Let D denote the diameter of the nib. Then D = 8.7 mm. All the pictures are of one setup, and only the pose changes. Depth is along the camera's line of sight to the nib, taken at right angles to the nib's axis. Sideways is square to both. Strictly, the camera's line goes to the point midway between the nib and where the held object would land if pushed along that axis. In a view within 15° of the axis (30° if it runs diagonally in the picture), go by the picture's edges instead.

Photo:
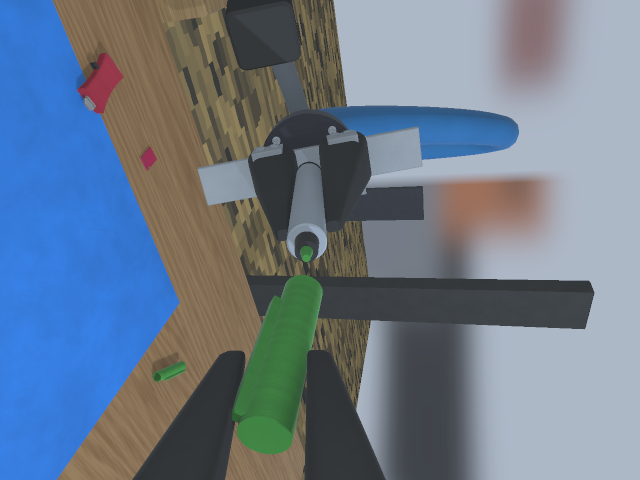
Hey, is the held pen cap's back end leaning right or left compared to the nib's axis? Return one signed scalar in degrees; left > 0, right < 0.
+8
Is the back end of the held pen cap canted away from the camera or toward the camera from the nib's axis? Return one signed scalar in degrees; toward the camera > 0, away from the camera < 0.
-8
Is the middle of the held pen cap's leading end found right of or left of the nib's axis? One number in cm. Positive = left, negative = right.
+0.04
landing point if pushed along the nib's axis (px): (304, 269)

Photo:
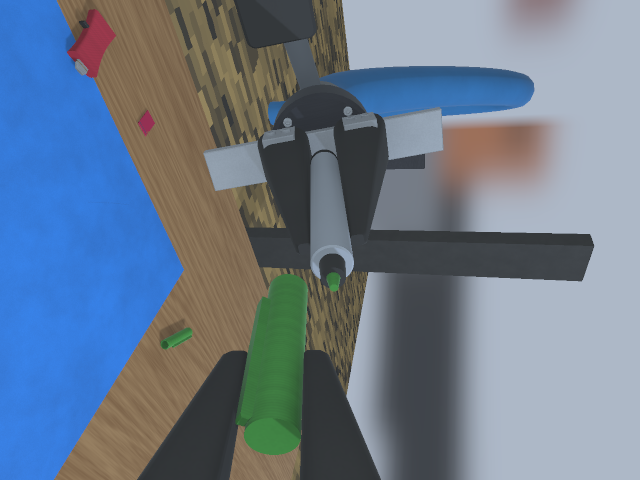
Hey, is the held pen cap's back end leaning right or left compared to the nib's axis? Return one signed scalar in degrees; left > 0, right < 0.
+1
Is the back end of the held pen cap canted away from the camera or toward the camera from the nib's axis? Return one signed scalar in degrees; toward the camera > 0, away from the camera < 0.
-1
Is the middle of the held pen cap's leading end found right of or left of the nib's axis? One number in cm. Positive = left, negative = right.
+1.35
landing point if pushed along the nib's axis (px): (288, 287)

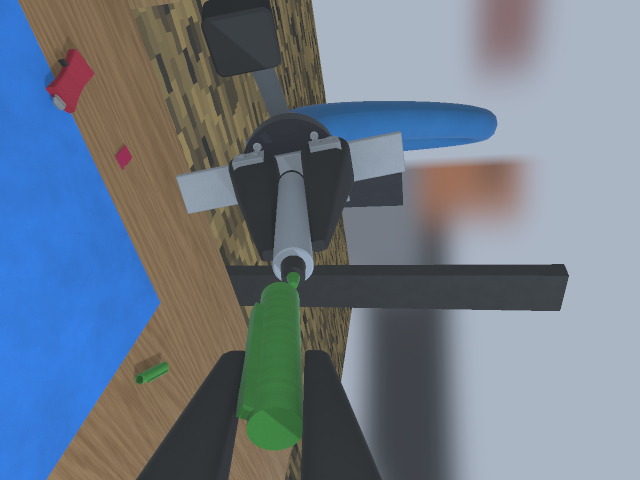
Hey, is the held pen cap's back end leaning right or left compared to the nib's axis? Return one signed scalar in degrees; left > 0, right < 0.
0
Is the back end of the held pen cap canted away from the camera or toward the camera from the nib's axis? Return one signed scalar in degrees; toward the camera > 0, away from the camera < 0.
0
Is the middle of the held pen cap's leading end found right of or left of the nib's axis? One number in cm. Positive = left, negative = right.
+0.40
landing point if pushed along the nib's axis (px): (280, 285)

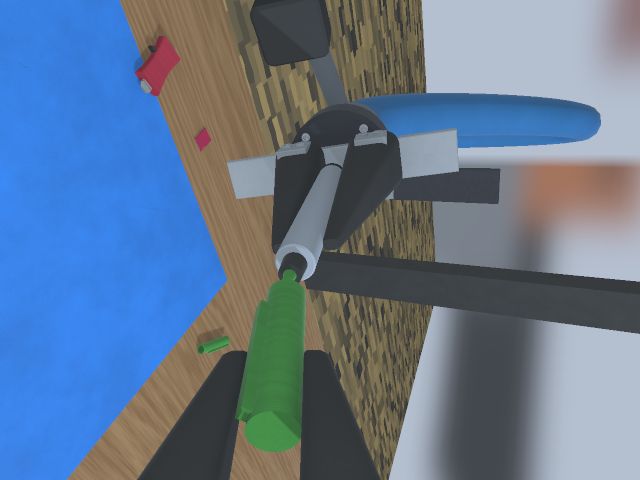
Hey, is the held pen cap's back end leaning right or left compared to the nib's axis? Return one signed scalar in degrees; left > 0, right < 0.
-9
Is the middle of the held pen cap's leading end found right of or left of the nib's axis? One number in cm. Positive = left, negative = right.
-0.15
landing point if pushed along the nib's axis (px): (290, 285)

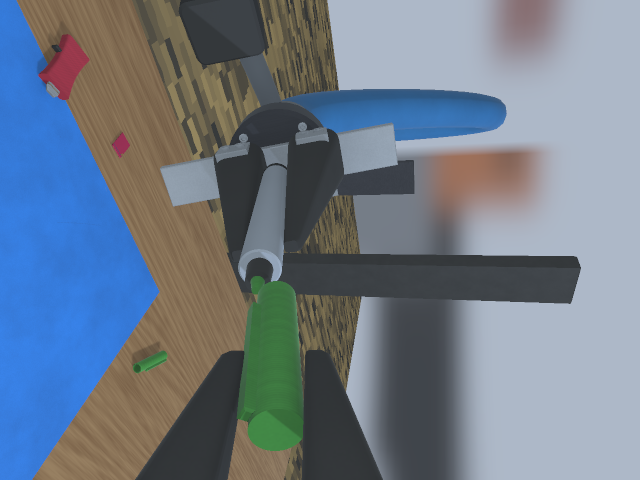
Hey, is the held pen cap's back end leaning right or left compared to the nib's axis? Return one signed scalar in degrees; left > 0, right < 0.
-3
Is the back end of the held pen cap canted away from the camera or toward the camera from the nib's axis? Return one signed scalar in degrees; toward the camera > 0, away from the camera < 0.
+1
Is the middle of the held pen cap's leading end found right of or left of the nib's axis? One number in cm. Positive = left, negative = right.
-0.63
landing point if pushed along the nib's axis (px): (276, 296)

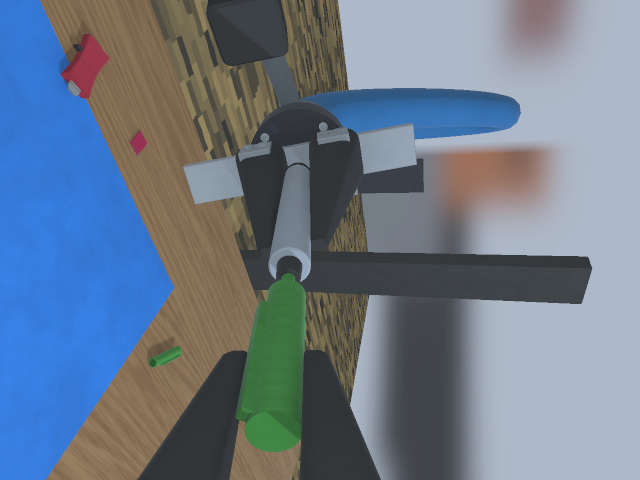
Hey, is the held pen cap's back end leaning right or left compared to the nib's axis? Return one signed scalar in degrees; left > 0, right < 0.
0
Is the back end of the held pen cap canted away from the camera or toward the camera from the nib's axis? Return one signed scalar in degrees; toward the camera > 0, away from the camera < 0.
0
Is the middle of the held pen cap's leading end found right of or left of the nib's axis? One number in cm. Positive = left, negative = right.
0.00
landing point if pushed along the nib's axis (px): (287, 287)

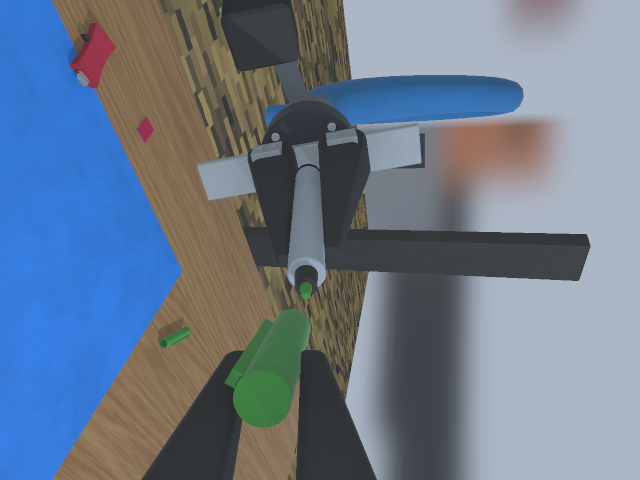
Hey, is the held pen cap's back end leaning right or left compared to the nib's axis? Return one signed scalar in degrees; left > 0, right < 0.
+5
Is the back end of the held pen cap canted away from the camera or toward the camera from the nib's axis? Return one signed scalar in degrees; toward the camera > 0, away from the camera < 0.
+24
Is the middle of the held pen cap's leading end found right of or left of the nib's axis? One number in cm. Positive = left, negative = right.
+0.40
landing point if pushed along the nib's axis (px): (294, 294)

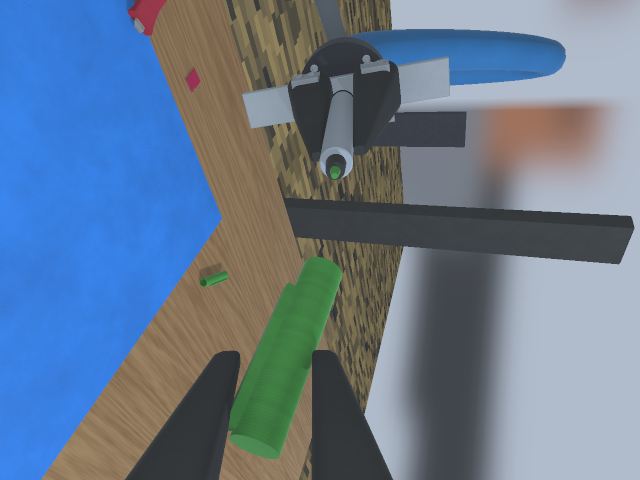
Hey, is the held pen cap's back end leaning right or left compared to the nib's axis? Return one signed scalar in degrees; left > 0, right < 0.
+12
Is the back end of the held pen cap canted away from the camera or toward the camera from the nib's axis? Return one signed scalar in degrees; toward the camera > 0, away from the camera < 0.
-17
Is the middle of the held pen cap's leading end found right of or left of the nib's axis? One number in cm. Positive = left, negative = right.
+0.03
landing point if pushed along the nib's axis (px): (333, 181)
